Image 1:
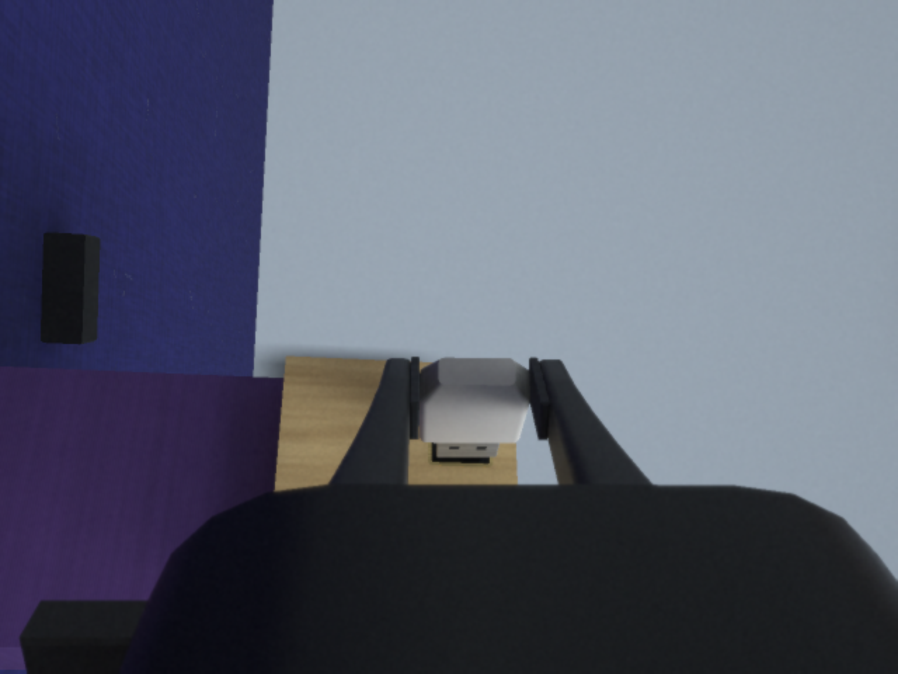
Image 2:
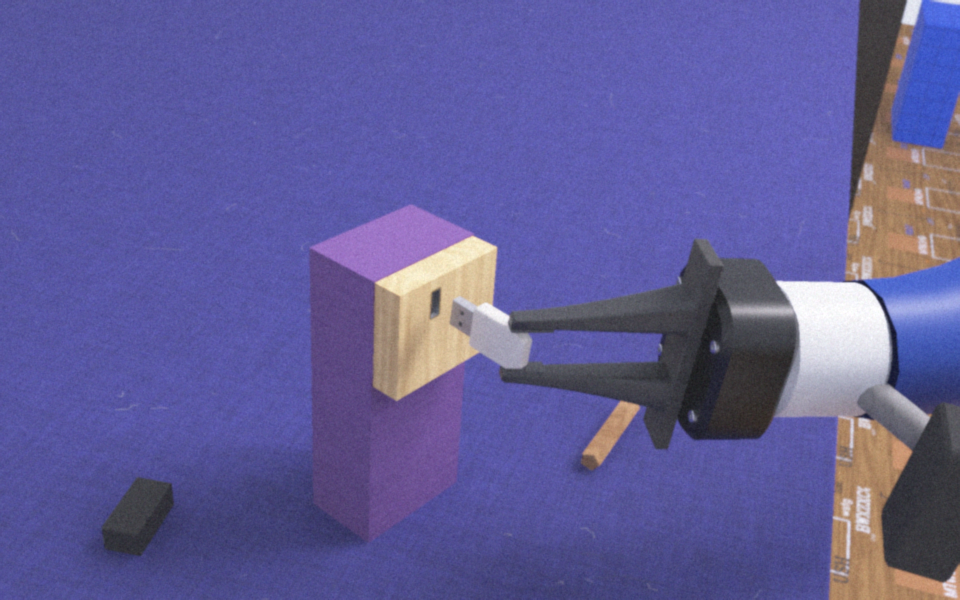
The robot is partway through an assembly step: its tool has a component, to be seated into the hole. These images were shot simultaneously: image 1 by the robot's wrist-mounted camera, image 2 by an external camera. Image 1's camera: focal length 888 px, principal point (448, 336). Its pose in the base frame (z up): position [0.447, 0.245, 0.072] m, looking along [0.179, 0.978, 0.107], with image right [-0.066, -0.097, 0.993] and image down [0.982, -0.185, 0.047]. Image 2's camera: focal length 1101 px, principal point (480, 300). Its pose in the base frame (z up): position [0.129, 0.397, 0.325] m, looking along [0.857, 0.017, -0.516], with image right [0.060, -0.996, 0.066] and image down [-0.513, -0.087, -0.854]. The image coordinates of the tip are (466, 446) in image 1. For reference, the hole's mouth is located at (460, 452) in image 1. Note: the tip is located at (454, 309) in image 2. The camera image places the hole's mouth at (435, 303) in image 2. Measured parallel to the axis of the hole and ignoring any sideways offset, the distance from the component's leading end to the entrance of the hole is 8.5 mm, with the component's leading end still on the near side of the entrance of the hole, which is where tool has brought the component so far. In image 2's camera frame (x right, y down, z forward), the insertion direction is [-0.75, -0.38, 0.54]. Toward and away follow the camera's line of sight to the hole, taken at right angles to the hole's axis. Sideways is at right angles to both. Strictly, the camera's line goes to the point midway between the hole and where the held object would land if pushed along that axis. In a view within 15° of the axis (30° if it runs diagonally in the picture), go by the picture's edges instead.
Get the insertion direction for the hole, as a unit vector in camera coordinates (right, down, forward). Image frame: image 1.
[-0.12, 0.45, 0.88]

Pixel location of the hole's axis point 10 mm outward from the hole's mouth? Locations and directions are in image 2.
(453, 313)

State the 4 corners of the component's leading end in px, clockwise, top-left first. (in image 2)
(452, 299), (459, 295), (456, 320), (448, 324)

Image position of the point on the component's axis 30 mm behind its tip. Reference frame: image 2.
(512, 345)

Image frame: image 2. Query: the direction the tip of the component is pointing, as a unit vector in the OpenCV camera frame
[-0.75, -0.45, 0.48]

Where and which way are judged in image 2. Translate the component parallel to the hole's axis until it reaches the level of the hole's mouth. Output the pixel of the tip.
(438, 301)

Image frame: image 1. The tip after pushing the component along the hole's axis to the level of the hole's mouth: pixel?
(460, 460)

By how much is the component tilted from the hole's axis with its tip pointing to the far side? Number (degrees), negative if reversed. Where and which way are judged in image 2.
-4

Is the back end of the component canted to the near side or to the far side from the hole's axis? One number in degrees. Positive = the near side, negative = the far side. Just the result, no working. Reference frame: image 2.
-4

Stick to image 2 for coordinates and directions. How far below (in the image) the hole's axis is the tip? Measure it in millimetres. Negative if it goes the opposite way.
-1

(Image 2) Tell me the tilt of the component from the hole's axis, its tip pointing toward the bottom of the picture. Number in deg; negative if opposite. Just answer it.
-4

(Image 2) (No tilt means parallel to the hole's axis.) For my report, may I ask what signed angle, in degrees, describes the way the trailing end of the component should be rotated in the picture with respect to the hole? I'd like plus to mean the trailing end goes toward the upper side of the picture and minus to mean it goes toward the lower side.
+4°

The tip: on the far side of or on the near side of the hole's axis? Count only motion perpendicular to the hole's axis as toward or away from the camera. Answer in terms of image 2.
far side

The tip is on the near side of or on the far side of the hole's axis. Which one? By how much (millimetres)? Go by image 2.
far side, 1 mm

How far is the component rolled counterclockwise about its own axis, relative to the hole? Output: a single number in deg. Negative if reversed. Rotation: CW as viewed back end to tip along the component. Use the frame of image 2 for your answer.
0

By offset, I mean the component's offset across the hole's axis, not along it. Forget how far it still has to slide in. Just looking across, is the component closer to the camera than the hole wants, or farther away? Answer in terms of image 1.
closer
